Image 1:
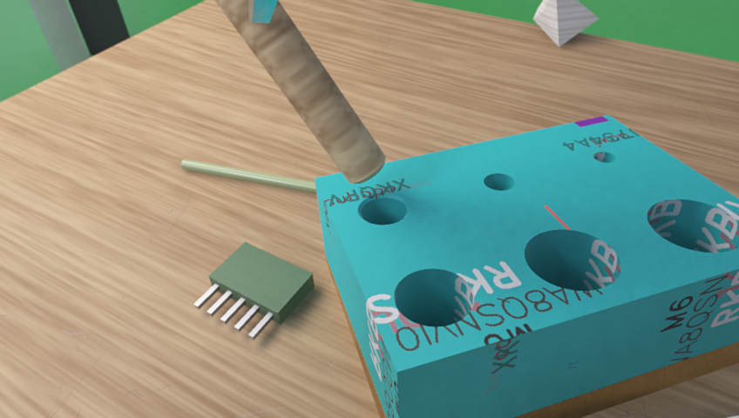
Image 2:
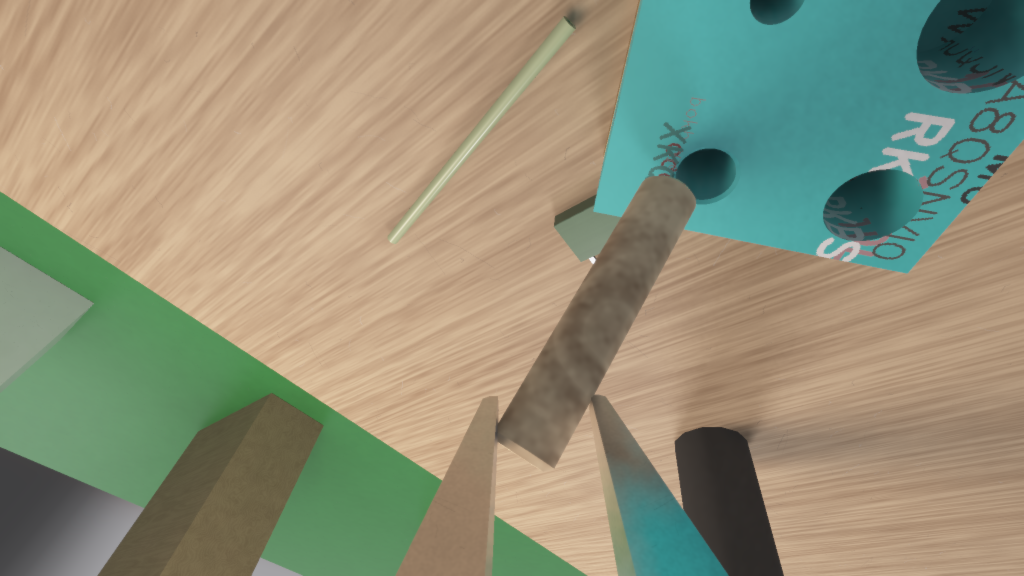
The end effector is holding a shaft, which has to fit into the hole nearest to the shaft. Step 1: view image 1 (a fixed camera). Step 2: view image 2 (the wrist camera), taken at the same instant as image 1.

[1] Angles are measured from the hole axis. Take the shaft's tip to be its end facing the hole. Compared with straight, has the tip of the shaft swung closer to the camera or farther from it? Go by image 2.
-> closer
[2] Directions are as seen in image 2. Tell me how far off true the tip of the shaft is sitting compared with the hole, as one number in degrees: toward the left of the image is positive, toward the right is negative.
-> -26°
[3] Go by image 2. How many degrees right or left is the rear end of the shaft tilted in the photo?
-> 26° left.
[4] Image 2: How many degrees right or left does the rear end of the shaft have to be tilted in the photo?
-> 26° right.
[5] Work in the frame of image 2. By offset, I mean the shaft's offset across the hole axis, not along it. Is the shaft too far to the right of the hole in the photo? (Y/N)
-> N
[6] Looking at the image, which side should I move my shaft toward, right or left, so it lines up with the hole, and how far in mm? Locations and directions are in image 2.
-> Right, 10.9 mm
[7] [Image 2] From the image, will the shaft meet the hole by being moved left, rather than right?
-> No
